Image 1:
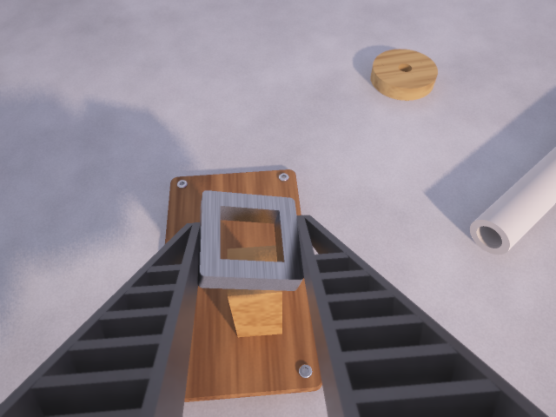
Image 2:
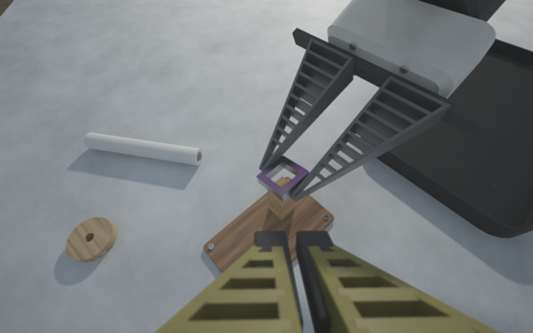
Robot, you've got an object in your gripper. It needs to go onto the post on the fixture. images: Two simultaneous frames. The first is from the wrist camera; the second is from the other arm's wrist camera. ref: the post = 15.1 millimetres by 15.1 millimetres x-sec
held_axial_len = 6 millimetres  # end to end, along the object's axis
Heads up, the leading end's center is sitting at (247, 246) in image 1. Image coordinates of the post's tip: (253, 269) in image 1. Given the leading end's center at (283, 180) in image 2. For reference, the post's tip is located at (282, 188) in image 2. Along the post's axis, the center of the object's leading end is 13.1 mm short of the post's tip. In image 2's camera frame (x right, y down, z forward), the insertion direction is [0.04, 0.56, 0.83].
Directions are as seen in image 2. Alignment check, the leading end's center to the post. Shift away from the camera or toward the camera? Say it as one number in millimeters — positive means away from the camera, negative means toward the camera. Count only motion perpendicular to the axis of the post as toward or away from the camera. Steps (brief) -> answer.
Image 2: leading end at (283, 180), post at (282, 188)
Image 1: leading end at (247, 246), post at (253, 269)
Let g be the gap along the axis, d the offset away from image 2's camera, and s the offset to the right in image 2
s ≈ 0.7 mm
In image 2 it looks 5.6 mm out along the axis: 0.48 g + 0.88 d = 5.6
In image 1 it looks 6.2 mm out along the axis: 0.47 g - 0.68 d - 0.56 s = 6.2
Solving: g = 13.0 mm, d = -0.7 mm
Answer: 0.7
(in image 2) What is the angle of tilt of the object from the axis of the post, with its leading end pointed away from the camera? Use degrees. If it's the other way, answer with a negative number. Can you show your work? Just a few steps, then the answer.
If it were straight, the object would be seen about 31° from end-on
It's seen about 41° from end-on
Its tail end leans 41 - 31 = 10° away from the camera, so its leading end points toward the camera
Answer: -10
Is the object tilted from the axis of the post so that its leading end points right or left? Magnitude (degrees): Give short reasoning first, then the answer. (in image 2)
Leading end at (283, 180)
10 mm back along its center line: (281, 170)
If it were straight, that would be at (284, 172)
The difference has a component of 3.0 px left
At about 1.61 px/mm, that's 3.0 / 1.61 = 1.9 mm
Its tail end leans asin(1.9 / 10) = 11° that way, so its leading end points right
Answer: right, 11 deg
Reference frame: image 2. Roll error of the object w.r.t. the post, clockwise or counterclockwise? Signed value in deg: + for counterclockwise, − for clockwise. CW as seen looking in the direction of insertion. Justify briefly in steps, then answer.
Across its leading end, its midline runs from (269, 192) to (296, 169)
Matched to the post, that would run from (269, 192) to (296, 169)
So it's rolled about 0°
Answer: 0
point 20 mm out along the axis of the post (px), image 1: (249, 231)
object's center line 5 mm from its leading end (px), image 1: (250, 236)
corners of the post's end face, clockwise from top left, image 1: (227, 248), (277, 245), (282, 292), (227, 296)
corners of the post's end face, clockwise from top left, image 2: (267, 188), (282, 176), (297, 189), (282, 202)
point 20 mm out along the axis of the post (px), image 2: (283, 173)
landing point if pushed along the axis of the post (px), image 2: (283, 189)
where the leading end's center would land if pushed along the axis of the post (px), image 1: (250, 269)
